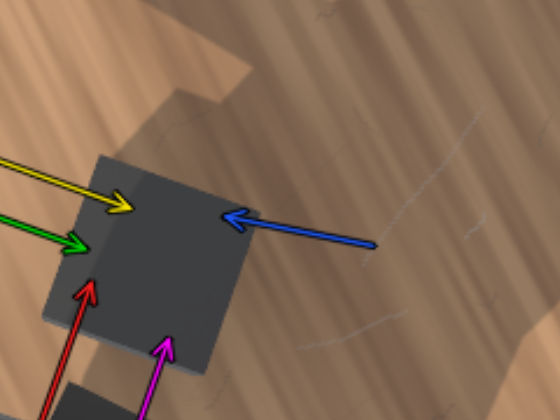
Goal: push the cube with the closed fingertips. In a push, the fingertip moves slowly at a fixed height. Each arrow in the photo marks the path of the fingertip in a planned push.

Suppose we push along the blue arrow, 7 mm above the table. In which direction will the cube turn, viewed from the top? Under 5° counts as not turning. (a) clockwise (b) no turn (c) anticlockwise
c
